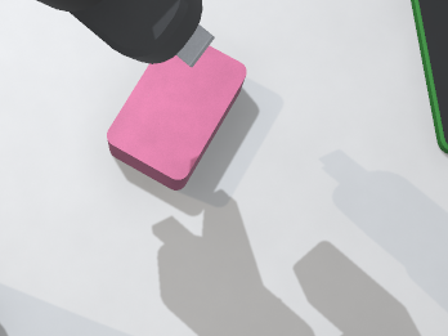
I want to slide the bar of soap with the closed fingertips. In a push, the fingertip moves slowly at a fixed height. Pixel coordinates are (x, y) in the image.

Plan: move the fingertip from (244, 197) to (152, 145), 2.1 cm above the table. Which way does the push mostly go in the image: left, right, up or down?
left

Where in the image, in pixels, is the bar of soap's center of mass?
(176, 110)

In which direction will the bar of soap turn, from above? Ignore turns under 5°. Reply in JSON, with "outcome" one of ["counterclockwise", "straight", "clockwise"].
{"outcome": "clockwise"}
